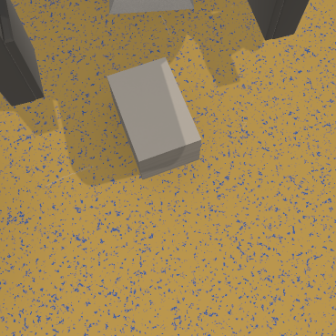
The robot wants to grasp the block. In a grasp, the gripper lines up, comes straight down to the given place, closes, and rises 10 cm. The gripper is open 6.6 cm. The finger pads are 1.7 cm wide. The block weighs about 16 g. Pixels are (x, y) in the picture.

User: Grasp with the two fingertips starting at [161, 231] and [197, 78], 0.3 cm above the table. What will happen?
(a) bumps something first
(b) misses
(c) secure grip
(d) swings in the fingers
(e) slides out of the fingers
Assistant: e
